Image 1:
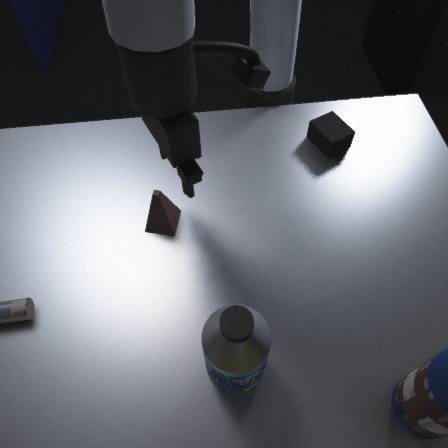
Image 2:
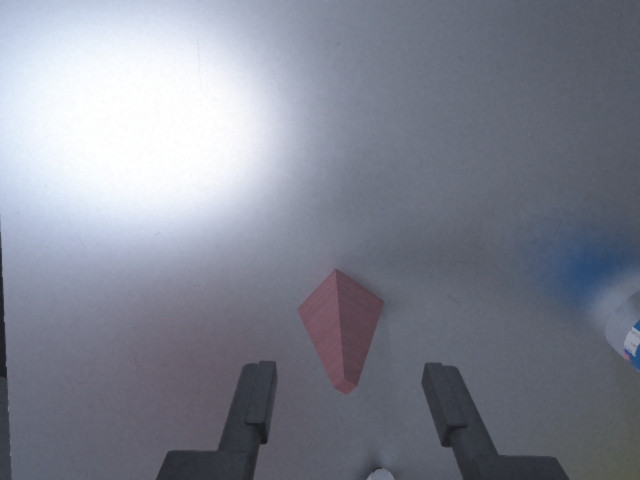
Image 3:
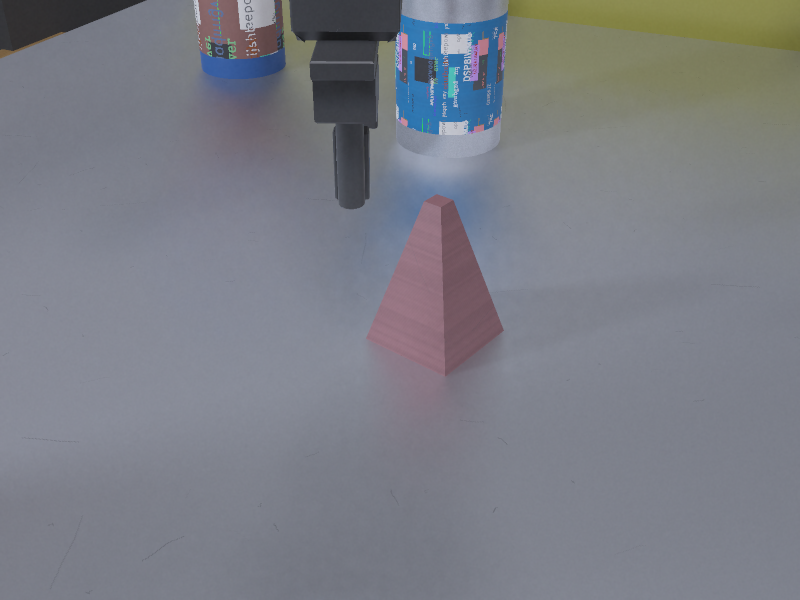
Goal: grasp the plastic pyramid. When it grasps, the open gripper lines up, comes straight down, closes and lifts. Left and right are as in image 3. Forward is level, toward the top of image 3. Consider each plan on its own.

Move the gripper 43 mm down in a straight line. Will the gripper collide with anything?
No.

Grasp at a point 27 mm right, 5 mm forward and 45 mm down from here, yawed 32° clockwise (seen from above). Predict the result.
It's held firmly, and lifts cleanly.

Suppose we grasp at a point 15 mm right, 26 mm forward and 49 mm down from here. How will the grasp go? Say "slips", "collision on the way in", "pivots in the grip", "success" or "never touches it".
collision on the way in

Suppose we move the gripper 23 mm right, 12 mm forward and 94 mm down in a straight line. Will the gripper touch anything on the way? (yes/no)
yes

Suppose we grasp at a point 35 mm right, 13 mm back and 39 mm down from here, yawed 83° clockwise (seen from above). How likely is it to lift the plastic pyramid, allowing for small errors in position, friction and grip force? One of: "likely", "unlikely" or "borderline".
unlikely

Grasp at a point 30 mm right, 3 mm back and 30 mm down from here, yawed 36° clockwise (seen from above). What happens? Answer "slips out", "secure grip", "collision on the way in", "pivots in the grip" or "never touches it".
secure grip
